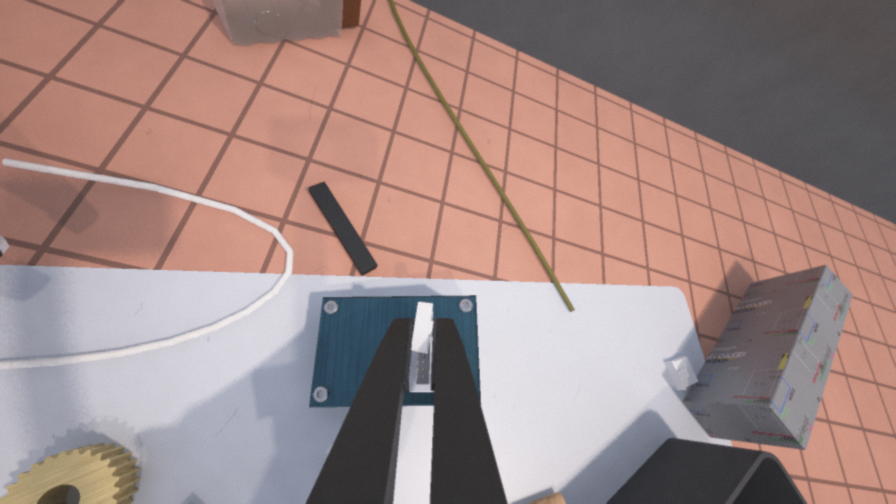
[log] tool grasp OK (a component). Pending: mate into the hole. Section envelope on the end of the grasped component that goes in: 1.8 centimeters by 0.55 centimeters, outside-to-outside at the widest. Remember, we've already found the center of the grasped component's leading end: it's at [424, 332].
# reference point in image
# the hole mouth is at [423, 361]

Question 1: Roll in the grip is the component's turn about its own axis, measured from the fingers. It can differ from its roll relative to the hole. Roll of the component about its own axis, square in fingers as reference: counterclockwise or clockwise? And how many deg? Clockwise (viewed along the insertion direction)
clockwise, 7°
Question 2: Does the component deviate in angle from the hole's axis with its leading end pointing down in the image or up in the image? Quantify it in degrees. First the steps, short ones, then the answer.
Leading end at [424, 332]
10 mm back along its center line: [423, 328]
If it were straight, that would be at [423, 328]
The difference has a component of 0.0 px up in the image
At about 2.38 px/mm, that's 0.0 / 2.38 = 0.0 mm
Its rear end leans asin(0.0 / 10) = 0° that way
So: 0°
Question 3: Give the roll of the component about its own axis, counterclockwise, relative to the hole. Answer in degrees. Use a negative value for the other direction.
-8
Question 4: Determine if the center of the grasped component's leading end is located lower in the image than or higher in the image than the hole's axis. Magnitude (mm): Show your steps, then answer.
Leading end at [424, 332], hole at [423, 361]
Gap along the axis ≈ 0.1 mm
Pushed straight in, it lands at [424, 332]
Its miss has a component of 29.6 px up in the image
Scale that way ≈ 2.32 px/mm
Offset = 29.6 / 2.32 = 12.8 mm
So: higher, 12.8 mm
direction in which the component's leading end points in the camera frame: [0.00, 0.37, 0.93]
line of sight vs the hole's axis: 5°
